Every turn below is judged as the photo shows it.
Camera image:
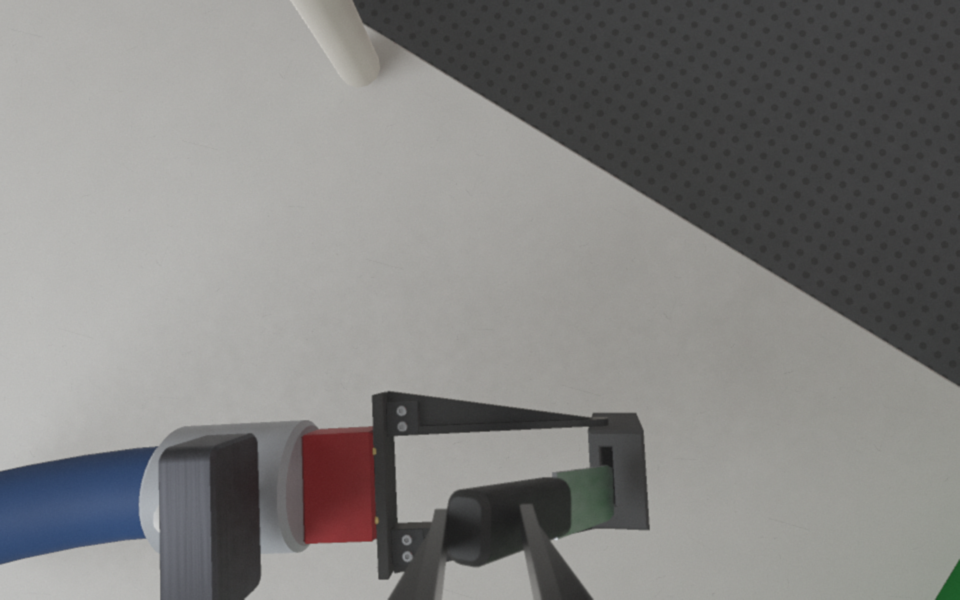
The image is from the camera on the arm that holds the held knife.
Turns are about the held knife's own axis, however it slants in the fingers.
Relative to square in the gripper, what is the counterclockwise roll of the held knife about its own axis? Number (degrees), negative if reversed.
-5

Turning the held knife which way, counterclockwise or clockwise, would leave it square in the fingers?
counterclockwise
